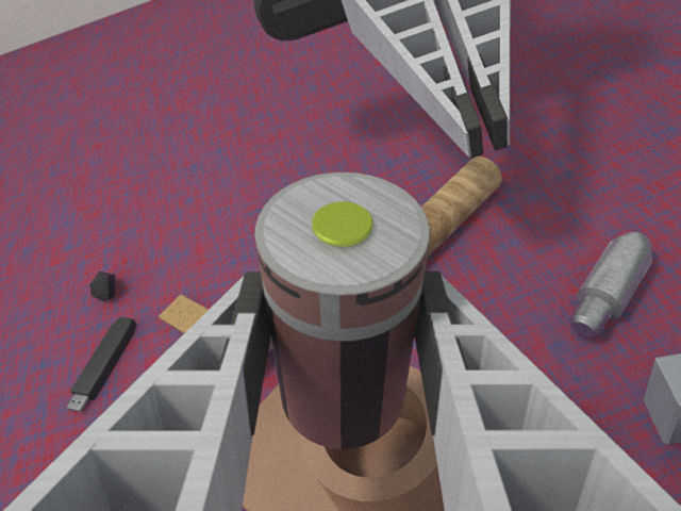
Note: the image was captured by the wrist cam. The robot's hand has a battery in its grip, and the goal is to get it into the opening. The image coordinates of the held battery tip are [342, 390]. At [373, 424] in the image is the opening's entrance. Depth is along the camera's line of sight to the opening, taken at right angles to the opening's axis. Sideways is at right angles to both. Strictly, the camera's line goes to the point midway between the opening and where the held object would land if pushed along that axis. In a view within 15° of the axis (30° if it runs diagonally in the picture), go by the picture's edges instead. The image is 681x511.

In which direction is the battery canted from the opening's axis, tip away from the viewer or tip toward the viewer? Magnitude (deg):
5° away
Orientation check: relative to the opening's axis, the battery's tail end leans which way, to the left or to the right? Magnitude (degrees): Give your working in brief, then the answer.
Tip at [342, 390]
50 mm back along its center line: [342, 264]
If it were straight, that would be at [286, 268]
The difference has a component of 52.9 px to the right
At about 4.9 px/mm, that's 52.9 / 4.9 = 10.8 mm
Its tail end leans asin(10.8 / 50) = 12° that way, so its tip points to the left
Final answer: 12° right
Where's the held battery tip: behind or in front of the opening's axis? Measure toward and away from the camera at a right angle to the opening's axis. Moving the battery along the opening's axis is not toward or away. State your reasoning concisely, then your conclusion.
Tip at [342, 390], opening at [373, 424]
Gap along the axis ≈ 32.6 mm
Pushed straight in, it lands at [367, 443]
Its miss has a component of 14.8 px toward the viewer
Scale that way ≈ 2.97 px/mm
Offset = 14.8 / 2.97 = 5.0 mm
Final answer: In front
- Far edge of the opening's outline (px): [354, 382]
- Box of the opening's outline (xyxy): [321, 377, 426, 477]
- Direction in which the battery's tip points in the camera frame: [0.00, 0.68, 0.73]
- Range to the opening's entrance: 18.7 cm
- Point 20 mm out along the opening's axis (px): [359, 392]
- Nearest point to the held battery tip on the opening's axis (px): [349, 369]
